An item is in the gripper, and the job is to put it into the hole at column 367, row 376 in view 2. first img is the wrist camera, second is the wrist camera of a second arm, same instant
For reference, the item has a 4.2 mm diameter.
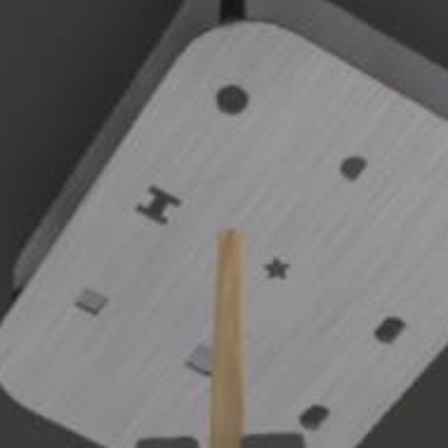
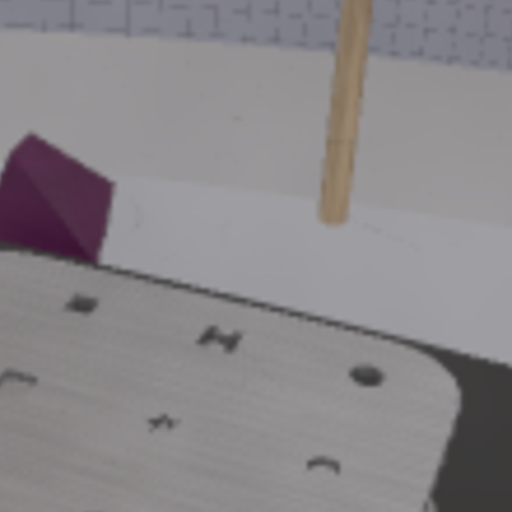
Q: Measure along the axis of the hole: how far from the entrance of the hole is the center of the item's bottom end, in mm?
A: 28.8 mm

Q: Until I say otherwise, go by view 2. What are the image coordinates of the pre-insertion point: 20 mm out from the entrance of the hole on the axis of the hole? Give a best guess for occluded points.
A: (383, 267)

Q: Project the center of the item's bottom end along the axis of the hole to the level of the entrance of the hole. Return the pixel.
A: (312, 380)

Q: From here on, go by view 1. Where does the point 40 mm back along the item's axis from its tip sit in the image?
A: (226, 424)

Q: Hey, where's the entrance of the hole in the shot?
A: (231, 100)

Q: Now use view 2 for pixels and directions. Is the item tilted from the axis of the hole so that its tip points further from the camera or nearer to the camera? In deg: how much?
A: 0.0 degrees

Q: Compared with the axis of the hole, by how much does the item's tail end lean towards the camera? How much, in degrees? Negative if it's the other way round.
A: 0.0

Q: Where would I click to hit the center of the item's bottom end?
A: (332, 218)

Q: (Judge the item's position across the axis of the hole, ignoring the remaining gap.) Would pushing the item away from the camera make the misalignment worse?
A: No

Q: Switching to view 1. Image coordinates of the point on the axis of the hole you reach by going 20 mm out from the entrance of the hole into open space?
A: (230, 158)

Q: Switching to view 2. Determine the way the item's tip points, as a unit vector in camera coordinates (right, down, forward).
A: [-0.06, 0.76, 0.64]

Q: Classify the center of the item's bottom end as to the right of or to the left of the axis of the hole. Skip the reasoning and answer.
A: left

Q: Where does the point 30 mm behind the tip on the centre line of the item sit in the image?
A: (355, 23)

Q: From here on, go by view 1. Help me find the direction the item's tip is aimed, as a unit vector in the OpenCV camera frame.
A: [0.08, -0.43, 0.90]

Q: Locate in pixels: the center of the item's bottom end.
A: (230, 239)

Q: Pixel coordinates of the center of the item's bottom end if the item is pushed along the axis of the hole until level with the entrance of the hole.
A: (232, 147)

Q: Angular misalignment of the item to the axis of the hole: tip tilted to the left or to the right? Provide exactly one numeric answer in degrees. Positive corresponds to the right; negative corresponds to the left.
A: 0.0
